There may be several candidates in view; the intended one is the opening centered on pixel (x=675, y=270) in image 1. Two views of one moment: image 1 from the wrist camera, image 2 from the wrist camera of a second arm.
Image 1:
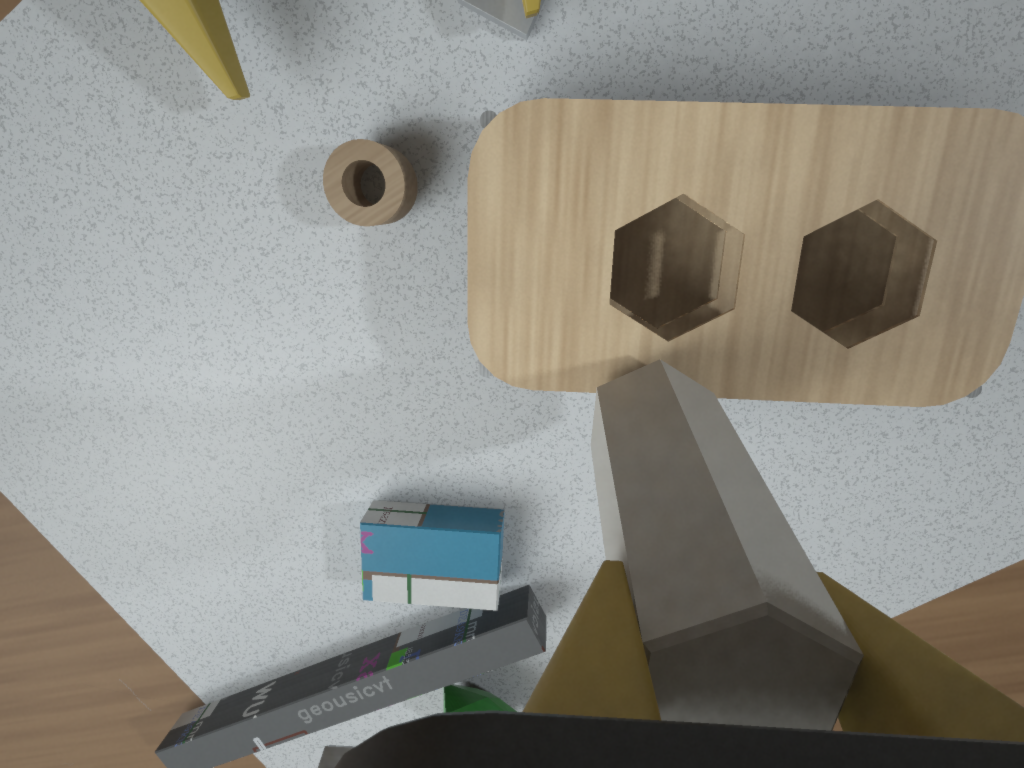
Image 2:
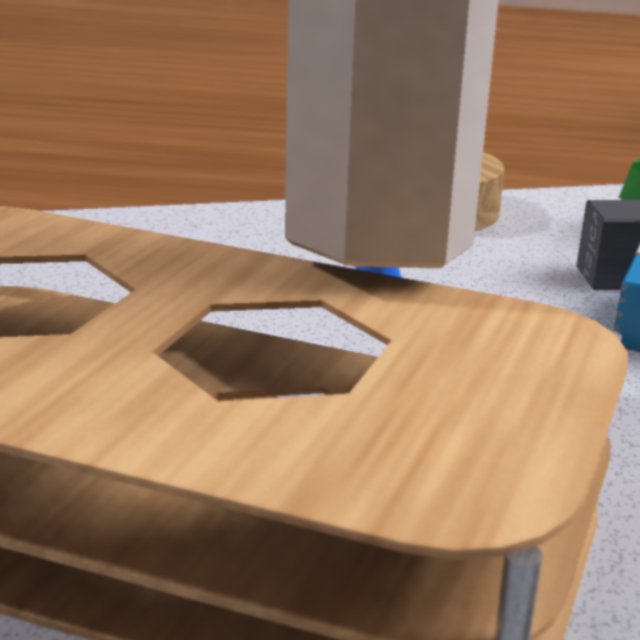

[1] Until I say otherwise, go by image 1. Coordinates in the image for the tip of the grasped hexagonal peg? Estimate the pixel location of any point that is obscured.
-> [650, 417]
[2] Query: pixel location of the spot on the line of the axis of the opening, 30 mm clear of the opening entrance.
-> [700, 284]
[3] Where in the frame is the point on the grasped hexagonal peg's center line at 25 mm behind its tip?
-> [665, 464]
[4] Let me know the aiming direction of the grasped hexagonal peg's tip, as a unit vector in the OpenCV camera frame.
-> [0.04, -0.44, 0.90]
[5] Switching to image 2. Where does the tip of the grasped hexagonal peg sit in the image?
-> [380, 247]
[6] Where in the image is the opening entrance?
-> [274, 345]
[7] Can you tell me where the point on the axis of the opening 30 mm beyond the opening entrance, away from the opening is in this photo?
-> [268, 171]
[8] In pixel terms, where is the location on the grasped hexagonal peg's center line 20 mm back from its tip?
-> [386, 145]
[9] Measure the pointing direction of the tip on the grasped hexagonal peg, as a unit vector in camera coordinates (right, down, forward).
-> [-0.08, 0.89, 0.44]
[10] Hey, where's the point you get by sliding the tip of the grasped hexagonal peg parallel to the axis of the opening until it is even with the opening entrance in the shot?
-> [380, 260]
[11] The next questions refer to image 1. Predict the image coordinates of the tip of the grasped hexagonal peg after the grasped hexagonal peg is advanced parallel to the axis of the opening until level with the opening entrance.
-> [648, 414]
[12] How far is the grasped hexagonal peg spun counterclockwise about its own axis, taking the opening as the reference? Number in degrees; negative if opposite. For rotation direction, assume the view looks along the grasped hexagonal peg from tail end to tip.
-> -0.9
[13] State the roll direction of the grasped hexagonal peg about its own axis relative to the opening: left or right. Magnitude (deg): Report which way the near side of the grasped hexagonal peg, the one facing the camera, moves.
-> 0.9 deg right
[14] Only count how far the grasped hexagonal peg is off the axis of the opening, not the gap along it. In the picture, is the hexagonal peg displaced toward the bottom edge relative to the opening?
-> Yes
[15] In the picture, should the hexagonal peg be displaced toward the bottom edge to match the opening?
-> No
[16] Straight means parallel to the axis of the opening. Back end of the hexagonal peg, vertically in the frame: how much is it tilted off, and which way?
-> 8.7°, down
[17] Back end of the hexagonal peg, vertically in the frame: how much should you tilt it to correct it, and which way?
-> 8.7°, up
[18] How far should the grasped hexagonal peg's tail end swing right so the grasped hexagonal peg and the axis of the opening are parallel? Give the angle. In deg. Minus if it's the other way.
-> -0.9
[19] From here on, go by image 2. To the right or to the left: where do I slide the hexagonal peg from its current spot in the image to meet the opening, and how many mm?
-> To the left, 19.7 mm
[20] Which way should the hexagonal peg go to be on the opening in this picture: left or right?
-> left
